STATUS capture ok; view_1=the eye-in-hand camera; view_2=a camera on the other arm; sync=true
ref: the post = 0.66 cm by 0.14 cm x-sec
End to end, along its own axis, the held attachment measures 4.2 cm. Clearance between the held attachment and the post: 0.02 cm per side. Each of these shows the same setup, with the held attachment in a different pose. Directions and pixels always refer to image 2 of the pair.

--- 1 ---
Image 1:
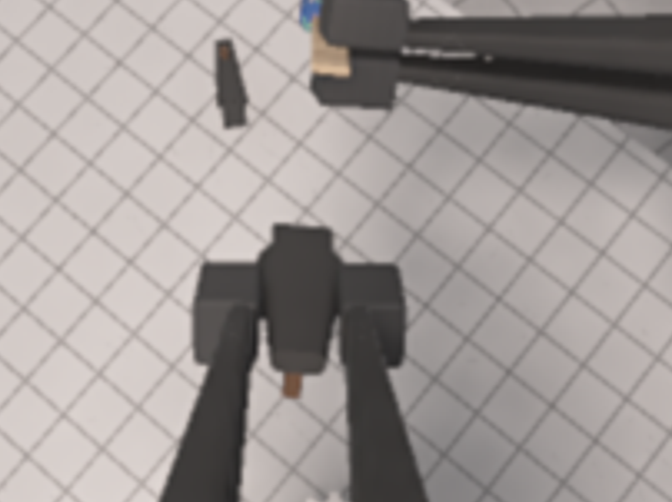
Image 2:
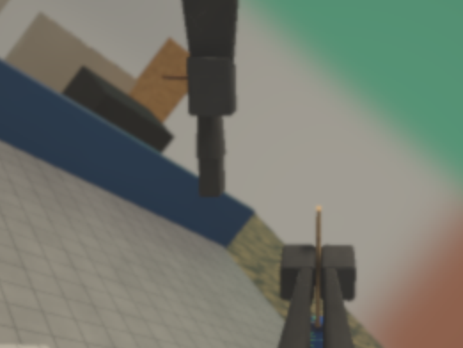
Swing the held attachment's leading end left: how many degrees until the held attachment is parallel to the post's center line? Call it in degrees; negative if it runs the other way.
0
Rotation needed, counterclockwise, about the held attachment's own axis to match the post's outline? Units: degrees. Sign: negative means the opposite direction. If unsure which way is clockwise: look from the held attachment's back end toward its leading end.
-1
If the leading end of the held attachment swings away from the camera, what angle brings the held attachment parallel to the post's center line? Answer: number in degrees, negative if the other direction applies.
0
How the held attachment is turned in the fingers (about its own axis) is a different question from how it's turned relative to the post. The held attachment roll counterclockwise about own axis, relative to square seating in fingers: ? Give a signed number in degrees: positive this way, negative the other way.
-5
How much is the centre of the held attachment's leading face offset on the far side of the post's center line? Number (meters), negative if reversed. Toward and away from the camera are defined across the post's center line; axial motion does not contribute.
0.0040
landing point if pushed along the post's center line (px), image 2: (213, 206)
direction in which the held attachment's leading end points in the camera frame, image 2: [-0.02, 0.97, 0.23]

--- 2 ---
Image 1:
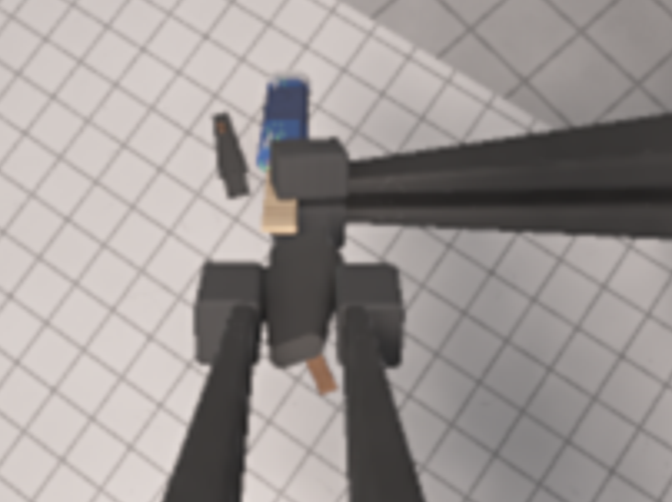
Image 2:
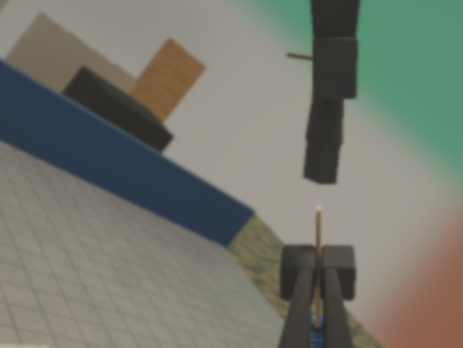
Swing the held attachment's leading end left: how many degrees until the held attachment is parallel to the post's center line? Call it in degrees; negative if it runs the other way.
-5
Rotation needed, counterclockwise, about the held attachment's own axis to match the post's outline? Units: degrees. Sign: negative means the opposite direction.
-24
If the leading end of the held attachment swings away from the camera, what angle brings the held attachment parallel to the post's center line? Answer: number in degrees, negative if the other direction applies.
1
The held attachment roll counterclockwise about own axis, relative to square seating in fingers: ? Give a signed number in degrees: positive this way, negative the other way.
23
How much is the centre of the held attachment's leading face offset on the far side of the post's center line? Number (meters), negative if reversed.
-0.0049
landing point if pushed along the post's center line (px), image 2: (318, 211)
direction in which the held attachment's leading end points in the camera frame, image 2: [-0.11, 0.97, 0.20]

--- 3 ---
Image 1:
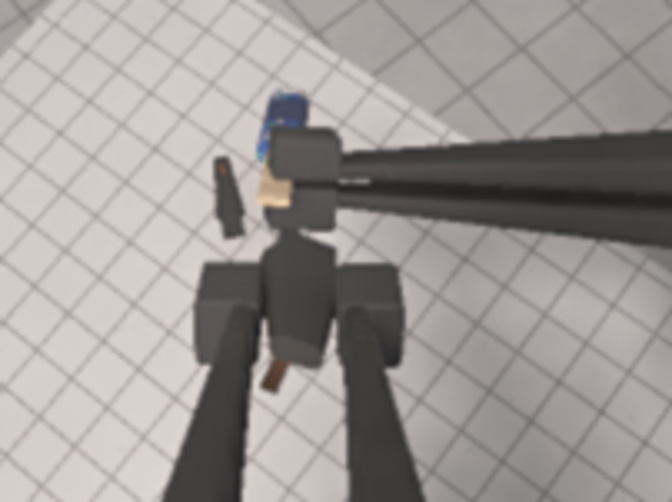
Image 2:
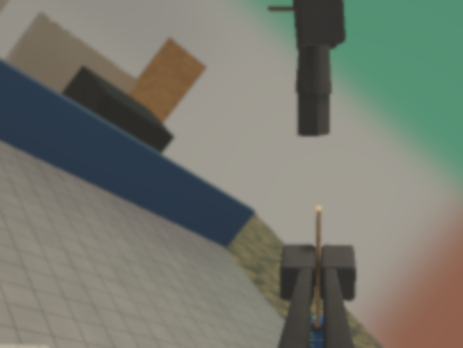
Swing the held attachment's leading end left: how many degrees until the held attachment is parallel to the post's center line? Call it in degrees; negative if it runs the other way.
0
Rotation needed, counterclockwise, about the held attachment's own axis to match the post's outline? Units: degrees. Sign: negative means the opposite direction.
19
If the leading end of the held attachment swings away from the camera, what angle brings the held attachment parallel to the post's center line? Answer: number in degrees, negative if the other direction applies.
0
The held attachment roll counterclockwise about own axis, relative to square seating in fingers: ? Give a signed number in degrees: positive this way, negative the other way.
-22
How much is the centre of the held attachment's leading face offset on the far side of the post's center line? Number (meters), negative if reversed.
-0.0068
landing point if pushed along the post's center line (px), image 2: (313, 213)
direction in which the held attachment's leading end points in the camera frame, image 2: [-0.02, 0.97, 0.22]

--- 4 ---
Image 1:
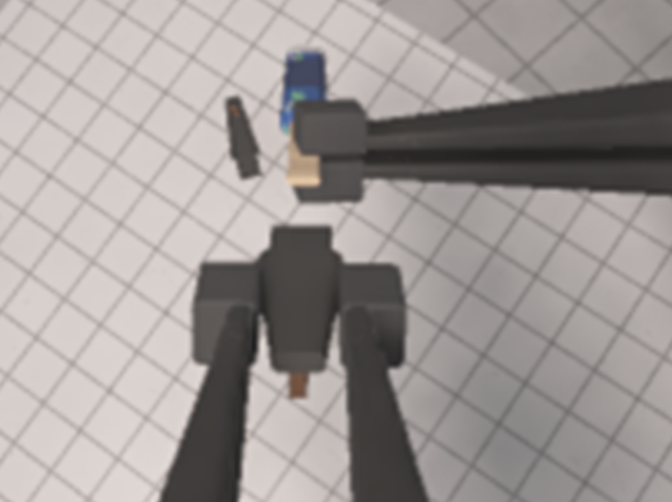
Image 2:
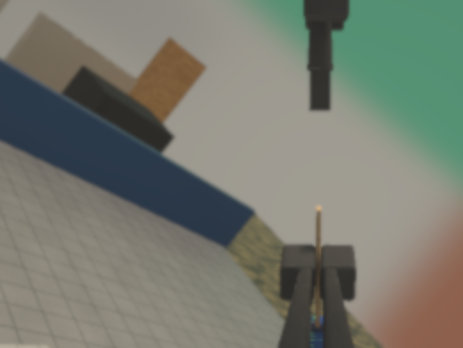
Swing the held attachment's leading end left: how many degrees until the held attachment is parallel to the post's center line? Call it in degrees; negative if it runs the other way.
0
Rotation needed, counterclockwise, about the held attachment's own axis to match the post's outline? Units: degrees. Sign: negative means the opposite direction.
0
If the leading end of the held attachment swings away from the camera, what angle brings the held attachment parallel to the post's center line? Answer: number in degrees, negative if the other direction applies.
0
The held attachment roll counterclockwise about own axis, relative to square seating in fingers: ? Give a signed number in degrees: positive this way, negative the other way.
0
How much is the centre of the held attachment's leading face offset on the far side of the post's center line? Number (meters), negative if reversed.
0.0000
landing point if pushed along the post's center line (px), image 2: (318, 208)
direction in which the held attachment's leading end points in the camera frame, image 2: [-0.02, 0.97, 0.22]
